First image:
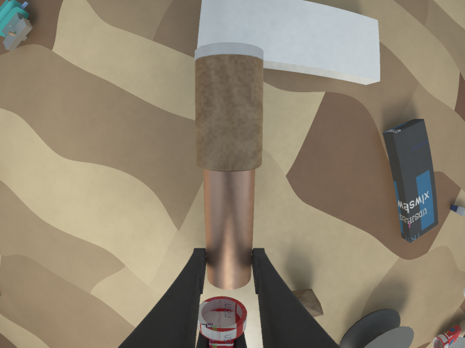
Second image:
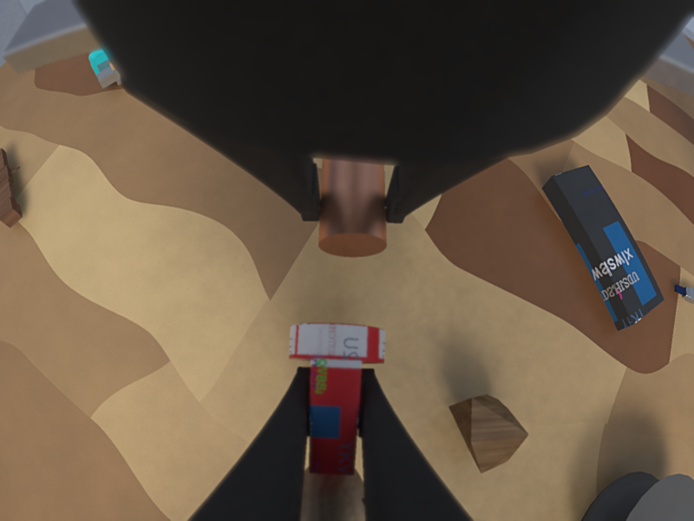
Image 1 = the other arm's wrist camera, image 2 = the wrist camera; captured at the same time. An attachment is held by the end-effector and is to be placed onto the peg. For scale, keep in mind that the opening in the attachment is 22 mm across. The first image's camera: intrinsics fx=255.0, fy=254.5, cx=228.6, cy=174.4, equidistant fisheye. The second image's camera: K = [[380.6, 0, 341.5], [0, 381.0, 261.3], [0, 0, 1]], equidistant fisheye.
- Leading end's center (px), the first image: (221, 312)
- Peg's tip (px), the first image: (229, 276)
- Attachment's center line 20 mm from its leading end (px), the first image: (221, 334)
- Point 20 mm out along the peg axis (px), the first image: (229, 305)
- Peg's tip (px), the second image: (352, 246)
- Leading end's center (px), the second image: (337, 329)
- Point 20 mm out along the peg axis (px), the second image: (351, 310)
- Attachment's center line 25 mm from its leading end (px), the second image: (334, 415)
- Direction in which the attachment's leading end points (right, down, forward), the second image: [0.04, -0.96, 0.29]
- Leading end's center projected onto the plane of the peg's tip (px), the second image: (339, 245)
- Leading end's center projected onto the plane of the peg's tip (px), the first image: (220, 276)
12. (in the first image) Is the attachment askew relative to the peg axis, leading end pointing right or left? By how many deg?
1° right
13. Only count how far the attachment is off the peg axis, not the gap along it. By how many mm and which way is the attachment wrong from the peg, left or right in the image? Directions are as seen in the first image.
3.9 mm left
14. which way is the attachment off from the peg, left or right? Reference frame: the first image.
left
